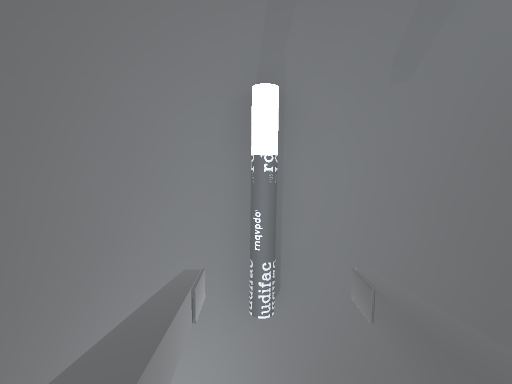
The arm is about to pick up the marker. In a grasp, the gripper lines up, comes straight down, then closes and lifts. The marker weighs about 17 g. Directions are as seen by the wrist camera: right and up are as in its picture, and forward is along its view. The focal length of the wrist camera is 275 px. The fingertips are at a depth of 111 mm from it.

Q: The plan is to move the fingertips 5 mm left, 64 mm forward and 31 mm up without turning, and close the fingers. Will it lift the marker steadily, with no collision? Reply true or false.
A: true

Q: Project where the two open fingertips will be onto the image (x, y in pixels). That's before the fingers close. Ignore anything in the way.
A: (215, 201) and (308, 201)

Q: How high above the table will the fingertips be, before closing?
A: 3 mm
